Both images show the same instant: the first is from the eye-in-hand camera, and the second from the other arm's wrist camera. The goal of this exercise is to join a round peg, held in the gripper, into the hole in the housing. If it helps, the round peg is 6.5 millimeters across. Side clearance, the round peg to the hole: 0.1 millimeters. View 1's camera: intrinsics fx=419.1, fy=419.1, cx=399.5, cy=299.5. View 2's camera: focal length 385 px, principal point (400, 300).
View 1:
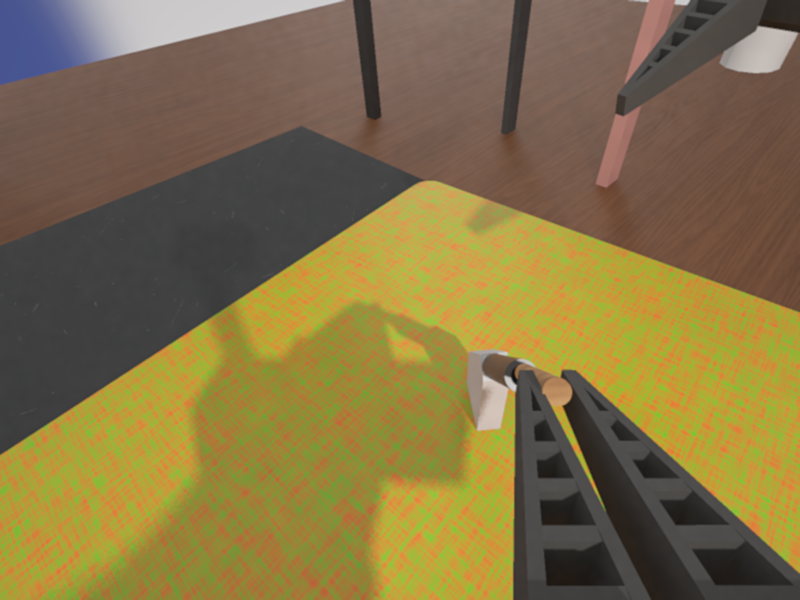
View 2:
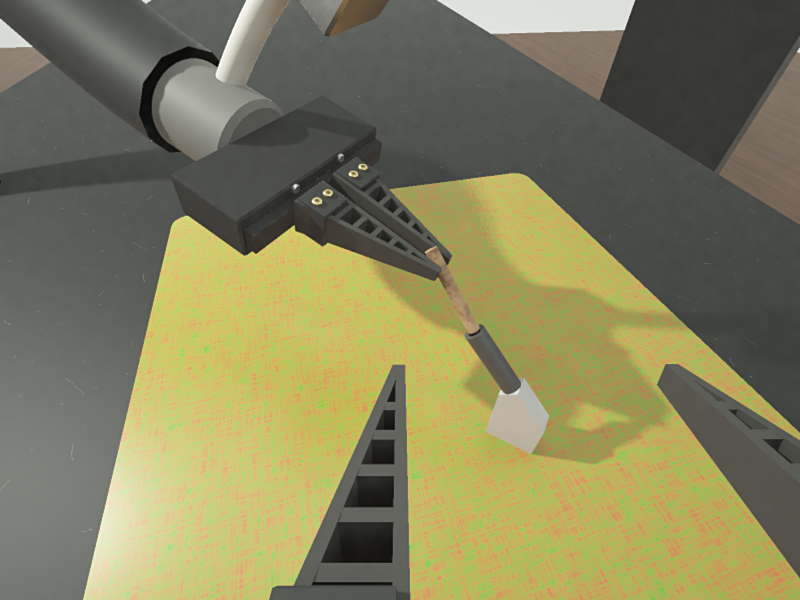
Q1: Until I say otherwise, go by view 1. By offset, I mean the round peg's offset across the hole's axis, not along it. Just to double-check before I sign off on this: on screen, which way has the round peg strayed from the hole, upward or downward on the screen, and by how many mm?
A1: Upward, 1.3 mm
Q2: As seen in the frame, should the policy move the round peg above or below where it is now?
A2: Below
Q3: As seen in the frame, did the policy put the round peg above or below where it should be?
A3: Above
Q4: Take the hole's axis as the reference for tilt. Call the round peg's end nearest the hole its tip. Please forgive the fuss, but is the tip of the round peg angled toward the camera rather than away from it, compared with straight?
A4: No
